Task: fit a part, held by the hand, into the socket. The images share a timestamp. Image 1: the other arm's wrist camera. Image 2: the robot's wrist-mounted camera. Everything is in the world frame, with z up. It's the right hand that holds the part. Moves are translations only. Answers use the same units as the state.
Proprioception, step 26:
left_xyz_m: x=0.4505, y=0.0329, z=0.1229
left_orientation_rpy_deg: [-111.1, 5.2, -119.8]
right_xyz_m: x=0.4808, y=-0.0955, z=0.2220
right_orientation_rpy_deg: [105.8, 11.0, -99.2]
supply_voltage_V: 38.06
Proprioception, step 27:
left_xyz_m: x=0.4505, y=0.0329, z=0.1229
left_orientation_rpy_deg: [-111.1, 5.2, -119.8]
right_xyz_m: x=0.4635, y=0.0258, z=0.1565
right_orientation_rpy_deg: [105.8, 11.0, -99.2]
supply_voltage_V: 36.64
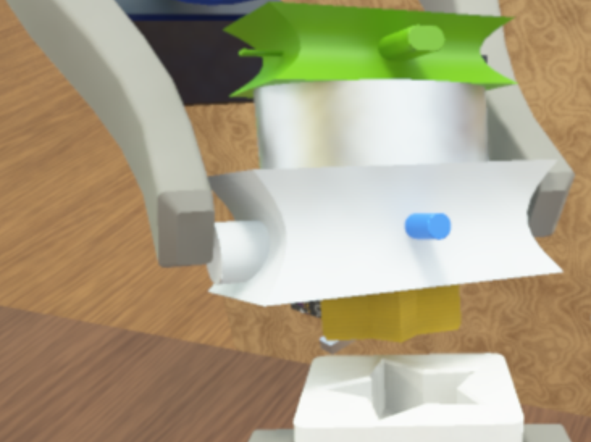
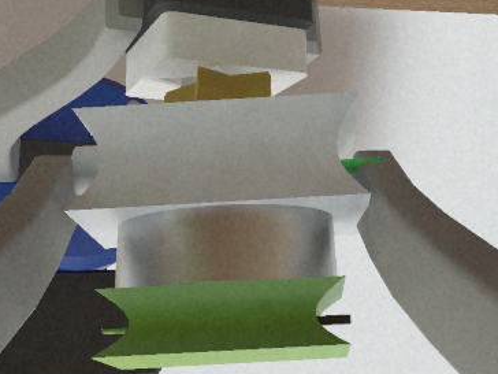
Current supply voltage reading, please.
36.64 V
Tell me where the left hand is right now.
x=0.4505, y=0.0329, z=0.1229
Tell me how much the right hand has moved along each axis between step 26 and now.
x=-0.0173, y=0.1213, z=-0.0655
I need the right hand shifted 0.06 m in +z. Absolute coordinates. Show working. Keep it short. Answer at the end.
Now at x=0.4635, y=0.0258, z=0.1565
Move by x=0.0000, y=0.0000, z=0.0600
x: 0.4635 + 0.0000 = 0.4635
y: 0.0258 + 0.0000 = 0.0258
z: 0.1565 + 0.0600 = 0.2165
=> x=0.4635, y=0.0258, z=0.2165
